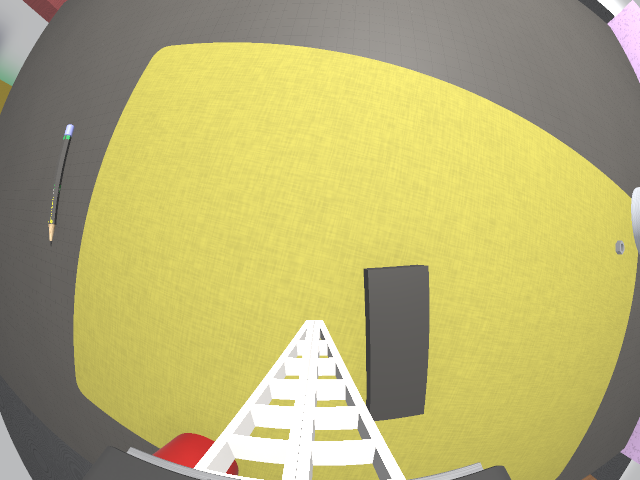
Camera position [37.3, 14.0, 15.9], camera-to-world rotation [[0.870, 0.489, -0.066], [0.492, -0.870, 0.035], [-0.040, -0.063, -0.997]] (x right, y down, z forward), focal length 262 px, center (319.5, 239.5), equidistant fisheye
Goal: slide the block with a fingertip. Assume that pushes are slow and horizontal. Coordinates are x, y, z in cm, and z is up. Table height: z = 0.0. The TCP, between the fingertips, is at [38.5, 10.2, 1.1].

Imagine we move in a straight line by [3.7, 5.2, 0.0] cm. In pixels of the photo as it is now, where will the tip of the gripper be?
[413, 277]

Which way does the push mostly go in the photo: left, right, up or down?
right

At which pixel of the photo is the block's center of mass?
[396, 345]

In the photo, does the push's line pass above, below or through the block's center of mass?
Above it

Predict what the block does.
It slides, and turns clockwise by about 35° (seen from above).

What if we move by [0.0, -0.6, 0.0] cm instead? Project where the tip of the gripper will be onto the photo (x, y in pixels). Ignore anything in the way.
[310, 332]

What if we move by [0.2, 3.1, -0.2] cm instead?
[344, 280]

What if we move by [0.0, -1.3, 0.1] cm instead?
[304, 342]
